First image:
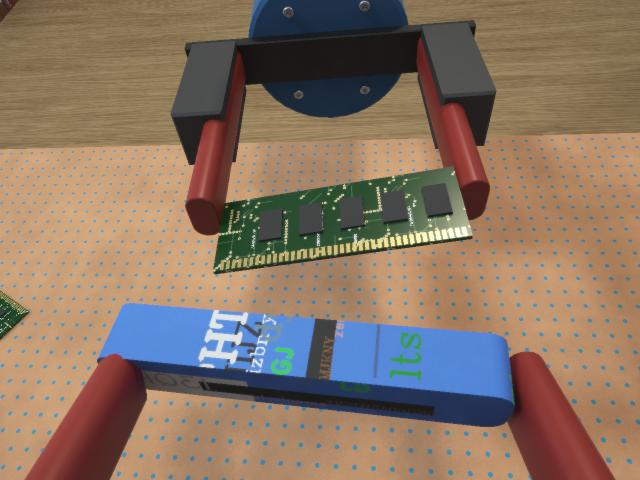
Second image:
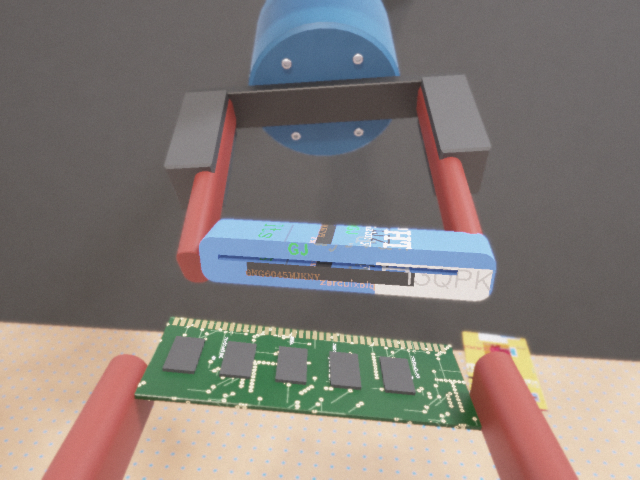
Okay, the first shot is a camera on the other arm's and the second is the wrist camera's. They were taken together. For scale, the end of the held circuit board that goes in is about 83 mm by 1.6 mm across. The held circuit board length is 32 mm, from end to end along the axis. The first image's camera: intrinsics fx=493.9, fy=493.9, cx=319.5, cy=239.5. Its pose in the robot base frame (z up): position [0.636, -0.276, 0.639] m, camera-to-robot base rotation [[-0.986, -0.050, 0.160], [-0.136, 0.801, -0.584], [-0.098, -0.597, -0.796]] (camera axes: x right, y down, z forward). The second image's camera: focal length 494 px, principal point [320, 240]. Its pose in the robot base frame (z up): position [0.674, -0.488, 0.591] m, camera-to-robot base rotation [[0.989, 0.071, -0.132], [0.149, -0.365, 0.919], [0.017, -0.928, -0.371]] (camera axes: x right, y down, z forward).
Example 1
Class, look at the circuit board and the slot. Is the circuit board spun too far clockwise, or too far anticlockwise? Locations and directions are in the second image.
clockwise
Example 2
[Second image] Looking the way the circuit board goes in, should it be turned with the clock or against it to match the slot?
Against it
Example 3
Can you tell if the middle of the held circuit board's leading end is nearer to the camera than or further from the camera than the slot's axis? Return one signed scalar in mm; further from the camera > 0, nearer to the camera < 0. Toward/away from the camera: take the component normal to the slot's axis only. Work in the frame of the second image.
7
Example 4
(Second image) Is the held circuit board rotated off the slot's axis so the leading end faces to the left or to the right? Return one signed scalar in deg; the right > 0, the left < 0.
-9
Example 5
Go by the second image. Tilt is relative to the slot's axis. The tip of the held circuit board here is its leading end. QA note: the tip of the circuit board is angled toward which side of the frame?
Left
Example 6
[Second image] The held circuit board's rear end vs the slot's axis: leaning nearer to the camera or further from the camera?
nearer
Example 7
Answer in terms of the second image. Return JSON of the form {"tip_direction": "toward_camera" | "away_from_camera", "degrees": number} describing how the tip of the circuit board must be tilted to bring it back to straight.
{"tip_direction": "toward_camera", "degrees": 2}
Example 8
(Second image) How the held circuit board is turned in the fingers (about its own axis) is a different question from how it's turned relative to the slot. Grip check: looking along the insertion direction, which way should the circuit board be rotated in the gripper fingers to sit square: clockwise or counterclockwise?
Counterclockwise
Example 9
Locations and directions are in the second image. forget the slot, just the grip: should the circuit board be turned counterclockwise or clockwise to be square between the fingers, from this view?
counterclockwise
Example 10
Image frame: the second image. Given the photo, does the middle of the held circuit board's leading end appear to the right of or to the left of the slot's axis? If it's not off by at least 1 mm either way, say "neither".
neither
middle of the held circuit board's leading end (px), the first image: [338, 256]
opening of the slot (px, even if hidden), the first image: [314, 333]
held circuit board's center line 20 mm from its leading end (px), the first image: [336, 210]
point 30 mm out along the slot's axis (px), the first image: [329, 247]
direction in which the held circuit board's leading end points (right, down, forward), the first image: [0.01, 0.76, -0.65]
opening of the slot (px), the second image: [333, 264]
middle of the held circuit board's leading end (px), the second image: [312, 333]
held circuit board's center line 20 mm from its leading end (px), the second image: [312, 379]
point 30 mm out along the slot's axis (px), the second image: [321, 313]
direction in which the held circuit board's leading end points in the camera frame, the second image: [0.00, -0.43, 0.90]
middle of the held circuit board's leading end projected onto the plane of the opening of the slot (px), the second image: [327, 280]
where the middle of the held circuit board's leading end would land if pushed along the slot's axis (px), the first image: [324, 345]
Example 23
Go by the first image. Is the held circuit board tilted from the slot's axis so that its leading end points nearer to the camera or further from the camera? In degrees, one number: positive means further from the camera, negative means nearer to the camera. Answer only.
-1
